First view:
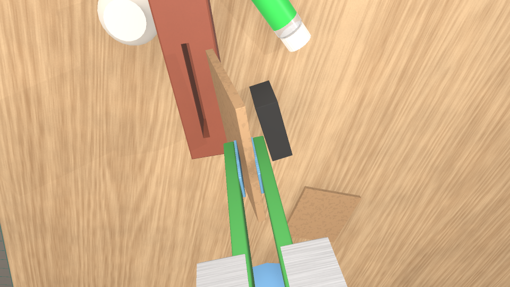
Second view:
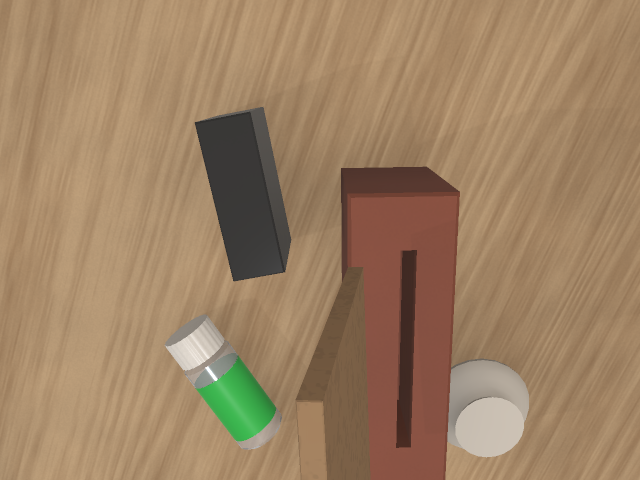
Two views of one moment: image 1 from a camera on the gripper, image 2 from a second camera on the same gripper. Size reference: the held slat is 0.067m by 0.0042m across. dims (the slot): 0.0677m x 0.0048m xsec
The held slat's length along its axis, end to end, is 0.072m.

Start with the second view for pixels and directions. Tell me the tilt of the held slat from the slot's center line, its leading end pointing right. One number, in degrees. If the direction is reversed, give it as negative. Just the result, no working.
8

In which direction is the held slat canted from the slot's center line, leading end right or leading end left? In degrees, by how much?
right, 8 degrees
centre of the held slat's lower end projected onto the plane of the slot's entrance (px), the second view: [356, 354]
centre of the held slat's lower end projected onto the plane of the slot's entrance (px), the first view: [220, 91]
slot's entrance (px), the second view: [405, 354]
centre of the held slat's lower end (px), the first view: [220, 101]
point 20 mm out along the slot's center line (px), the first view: [195, 108]
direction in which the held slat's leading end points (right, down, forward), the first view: [-0.28, -0.54, 0.79]

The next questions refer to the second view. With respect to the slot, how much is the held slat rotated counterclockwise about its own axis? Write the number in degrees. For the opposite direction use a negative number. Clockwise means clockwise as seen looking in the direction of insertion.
2

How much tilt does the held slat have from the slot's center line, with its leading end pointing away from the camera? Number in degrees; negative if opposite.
4

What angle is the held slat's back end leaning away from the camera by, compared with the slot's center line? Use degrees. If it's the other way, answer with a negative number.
-4
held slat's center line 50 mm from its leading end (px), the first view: [240, 145]
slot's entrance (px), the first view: [196, 94]
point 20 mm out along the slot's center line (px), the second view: [416, 387]
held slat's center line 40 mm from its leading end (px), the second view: [343, 467]
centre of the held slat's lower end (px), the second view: [359, 379]
